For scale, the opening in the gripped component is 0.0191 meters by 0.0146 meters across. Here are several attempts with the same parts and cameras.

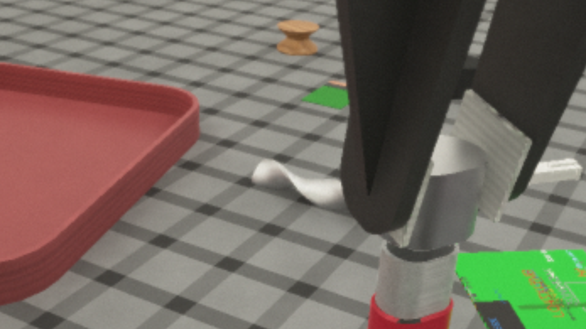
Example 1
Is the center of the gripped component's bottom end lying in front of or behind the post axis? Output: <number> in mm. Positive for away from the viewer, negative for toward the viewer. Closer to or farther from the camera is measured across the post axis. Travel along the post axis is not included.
0.0
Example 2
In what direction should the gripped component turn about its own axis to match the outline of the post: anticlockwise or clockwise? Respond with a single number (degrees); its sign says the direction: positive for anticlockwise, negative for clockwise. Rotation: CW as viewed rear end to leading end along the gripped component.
0
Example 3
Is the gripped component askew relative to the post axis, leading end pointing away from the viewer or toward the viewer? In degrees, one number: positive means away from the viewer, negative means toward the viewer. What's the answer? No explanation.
0
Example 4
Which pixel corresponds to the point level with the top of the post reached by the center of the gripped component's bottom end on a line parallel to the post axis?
(420, 245)

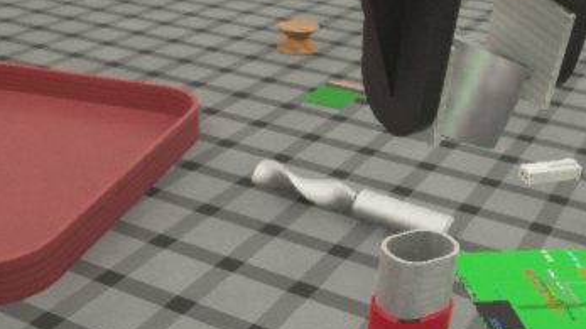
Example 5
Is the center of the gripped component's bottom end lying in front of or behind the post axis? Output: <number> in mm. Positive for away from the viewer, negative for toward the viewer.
+2.5
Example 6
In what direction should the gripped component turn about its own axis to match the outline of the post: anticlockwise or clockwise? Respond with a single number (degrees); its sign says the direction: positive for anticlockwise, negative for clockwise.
+1
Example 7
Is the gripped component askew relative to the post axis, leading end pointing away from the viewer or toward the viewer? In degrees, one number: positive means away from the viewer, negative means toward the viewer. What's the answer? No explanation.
-12
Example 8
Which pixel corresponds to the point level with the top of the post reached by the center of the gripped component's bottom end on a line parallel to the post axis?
(428, 241)

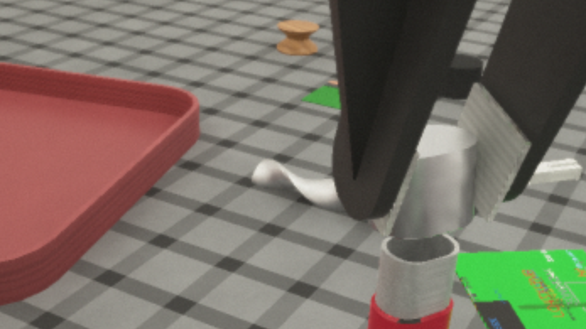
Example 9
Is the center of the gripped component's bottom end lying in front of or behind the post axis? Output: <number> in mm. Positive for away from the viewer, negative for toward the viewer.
-2.5
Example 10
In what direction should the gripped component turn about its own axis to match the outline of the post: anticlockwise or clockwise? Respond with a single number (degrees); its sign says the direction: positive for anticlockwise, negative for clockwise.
+7
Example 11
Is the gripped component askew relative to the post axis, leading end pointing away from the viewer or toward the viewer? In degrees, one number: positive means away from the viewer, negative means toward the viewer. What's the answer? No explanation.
-3
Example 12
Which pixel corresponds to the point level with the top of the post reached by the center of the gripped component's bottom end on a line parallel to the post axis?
(415, 251)

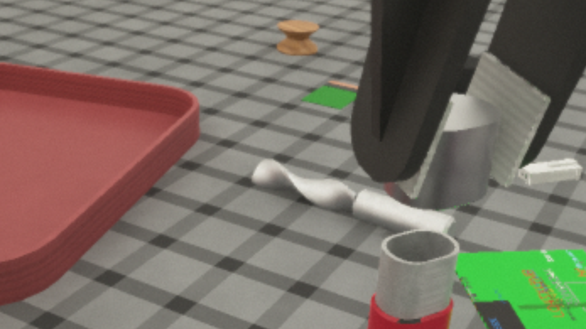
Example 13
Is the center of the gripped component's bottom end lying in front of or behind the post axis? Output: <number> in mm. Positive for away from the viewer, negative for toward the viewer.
+1.3
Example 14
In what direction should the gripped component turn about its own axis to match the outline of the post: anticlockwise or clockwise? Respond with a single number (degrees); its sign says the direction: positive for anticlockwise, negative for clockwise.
0
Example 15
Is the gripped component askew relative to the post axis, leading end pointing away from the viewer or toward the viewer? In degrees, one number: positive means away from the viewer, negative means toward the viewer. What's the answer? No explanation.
+1
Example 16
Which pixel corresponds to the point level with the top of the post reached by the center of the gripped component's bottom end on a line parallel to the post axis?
(426, 243)

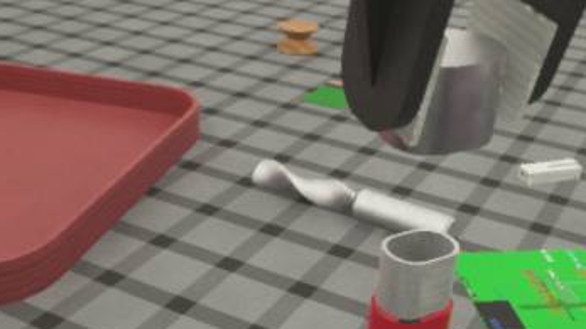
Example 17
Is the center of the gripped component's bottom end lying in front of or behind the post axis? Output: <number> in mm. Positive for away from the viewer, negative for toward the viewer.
-5.2
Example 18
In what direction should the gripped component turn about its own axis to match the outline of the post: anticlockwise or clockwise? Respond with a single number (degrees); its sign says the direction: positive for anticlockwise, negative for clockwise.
+7
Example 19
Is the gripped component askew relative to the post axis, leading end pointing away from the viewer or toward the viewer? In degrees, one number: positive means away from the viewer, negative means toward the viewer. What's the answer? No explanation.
+3
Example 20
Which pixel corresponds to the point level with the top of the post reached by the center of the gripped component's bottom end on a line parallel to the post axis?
(416, 257)

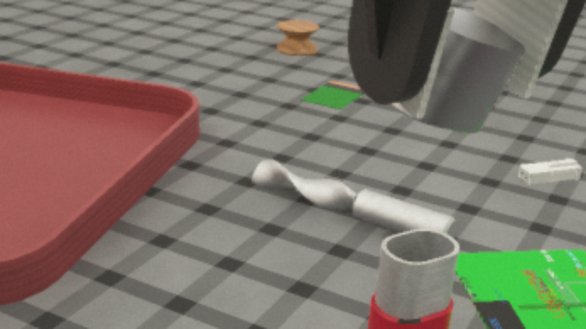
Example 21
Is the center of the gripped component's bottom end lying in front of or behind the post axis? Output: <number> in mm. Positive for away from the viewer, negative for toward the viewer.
-1.8
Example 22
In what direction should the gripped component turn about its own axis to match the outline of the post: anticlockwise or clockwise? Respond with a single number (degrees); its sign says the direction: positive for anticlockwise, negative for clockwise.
+10
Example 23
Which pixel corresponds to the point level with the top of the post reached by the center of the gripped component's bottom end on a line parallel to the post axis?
(409, 248)
